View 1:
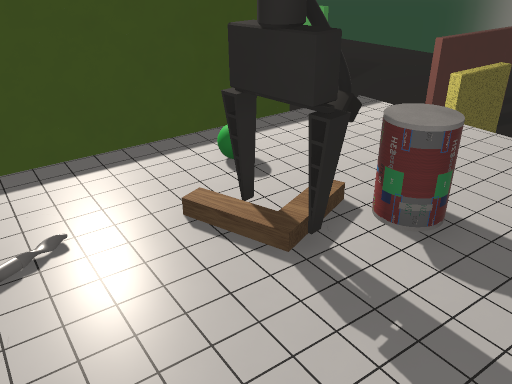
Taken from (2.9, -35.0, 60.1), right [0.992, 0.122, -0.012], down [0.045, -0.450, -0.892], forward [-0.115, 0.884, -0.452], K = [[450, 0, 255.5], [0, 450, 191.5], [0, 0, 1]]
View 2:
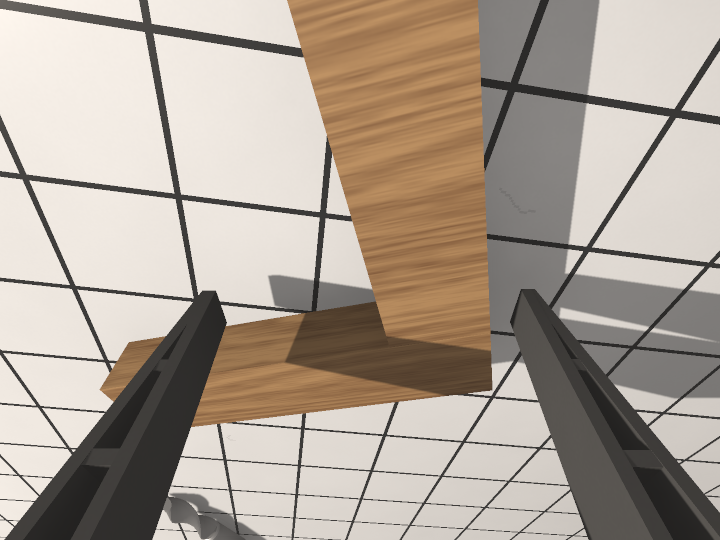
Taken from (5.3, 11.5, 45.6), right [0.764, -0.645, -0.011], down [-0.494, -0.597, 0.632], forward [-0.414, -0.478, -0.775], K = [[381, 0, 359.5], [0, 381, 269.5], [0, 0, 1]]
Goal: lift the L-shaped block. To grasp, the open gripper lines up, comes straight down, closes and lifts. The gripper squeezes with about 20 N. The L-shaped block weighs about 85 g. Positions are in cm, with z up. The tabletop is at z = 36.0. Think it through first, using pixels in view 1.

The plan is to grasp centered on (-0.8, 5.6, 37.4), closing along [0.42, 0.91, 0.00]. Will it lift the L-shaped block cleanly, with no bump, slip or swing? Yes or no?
Open fingertips: (247, 228) and (291, 192)
Their height above the table: 1.4 cm
Way in: clear.
The fingers overlap it by 0.7 cm from their tips.
Width at the pads: 2.9 cm
Once gripped, the pads press on it head-on.
Weight: about 85 g
Center of mass: (272, 211), 2.6 cm horizontally from the middle of where it's gripped
The pads can hold that.
Answer: Yes
